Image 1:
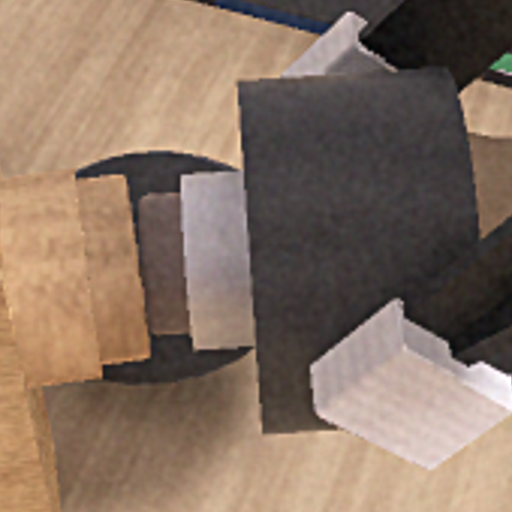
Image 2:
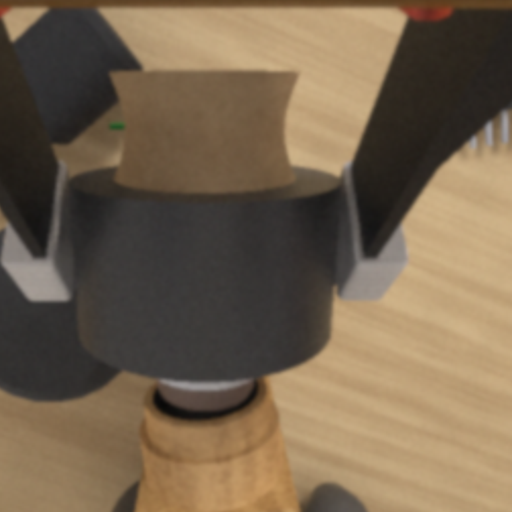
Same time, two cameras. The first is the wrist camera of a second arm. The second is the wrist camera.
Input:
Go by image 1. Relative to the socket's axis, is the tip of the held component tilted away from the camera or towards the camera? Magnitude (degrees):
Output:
5° away

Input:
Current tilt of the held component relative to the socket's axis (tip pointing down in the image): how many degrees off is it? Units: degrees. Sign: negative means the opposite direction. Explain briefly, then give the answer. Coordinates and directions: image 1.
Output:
Tip at [145, 265]
50 mm back along its center line: [454, 243]
If it were straight, that would be at [447, 224]
The difference has a component of 19.6 px down in the image
At about 6.13 px/mm, that's 19.6 / 6.13 = 3.2 mm
Its tail end leans asin(3.2 / 50) = 4° that way, so its tip points up in the image
So: -4
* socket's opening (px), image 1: [137, 265]
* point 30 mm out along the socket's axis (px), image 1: [320, 240]
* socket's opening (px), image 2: [205, 391]
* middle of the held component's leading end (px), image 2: [205, 385]
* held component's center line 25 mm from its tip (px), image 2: [205, 287]
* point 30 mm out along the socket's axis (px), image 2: [190, 271]
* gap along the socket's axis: 1.3 mm
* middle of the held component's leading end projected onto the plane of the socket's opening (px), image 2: [205, 390]
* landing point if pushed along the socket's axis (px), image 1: [137, 266]

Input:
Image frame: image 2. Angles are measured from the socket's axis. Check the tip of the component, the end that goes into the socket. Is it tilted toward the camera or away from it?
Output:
Away from it

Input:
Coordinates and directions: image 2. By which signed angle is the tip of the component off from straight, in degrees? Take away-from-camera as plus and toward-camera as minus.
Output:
+2°
